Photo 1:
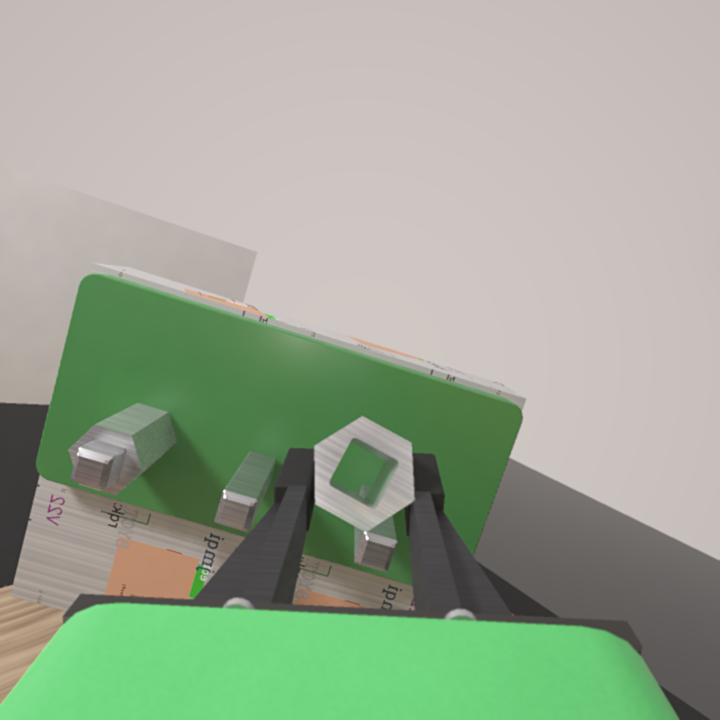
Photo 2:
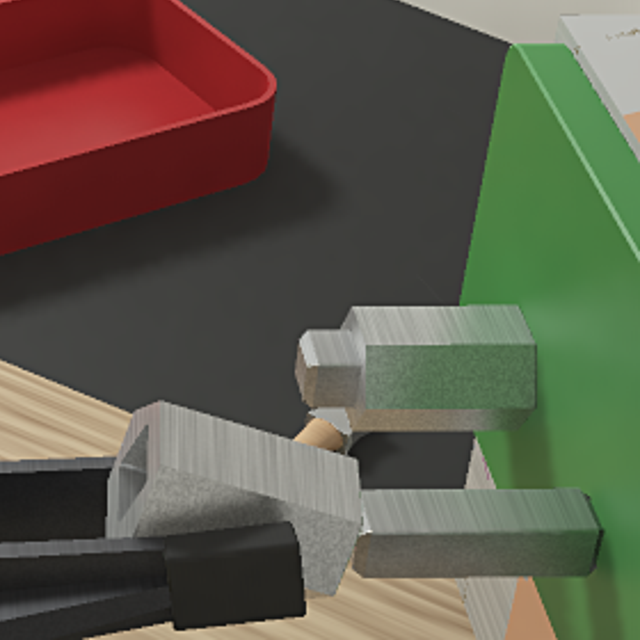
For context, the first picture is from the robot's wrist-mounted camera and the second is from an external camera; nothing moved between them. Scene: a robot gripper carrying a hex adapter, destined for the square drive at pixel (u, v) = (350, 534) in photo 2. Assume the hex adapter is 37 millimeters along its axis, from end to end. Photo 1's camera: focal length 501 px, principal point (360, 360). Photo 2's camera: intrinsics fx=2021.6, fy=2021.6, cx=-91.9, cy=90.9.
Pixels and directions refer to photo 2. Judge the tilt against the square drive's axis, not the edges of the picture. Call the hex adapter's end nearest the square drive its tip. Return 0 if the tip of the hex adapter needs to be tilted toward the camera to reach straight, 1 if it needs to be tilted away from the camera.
0

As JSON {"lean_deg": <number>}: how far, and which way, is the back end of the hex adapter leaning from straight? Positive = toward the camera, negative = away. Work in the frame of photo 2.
{"lean_deg": 10}

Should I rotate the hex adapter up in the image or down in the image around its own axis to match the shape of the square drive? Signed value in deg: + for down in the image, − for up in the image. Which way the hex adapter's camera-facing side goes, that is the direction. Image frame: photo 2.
-11

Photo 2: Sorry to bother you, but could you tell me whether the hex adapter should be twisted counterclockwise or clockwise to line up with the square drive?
Counterclockwise

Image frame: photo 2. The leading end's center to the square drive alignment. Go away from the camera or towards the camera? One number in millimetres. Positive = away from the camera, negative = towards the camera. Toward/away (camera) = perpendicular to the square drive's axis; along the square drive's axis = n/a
47.7

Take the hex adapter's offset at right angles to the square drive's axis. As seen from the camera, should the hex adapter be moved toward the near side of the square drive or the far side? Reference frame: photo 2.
far

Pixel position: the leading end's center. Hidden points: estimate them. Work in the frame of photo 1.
(357, 469)

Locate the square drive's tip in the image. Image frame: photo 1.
(234, 513)

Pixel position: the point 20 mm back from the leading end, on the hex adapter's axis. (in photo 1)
(360, 471)

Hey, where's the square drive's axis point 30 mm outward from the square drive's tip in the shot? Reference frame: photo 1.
(210, 558)

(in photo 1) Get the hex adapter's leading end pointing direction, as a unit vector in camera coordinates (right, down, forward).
[-0.05, 0.19, 0.98]

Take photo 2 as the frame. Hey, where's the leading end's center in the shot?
(330, 530)

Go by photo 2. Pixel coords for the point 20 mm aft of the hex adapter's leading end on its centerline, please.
(224, 499)

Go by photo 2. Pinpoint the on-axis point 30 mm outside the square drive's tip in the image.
(199, 535)

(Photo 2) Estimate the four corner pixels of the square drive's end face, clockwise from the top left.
(348, 495), (359, 532), (352, 572), (341, 535)

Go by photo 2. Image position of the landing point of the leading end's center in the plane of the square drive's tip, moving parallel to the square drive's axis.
(415, 529)

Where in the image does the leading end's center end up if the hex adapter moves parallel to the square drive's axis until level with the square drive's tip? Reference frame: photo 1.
(356, 454)

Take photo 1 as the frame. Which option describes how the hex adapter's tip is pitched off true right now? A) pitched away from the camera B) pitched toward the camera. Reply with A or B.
A

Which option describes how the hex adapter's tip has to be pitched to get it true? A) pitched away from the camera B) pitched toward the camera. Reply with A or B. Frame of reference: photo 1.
B
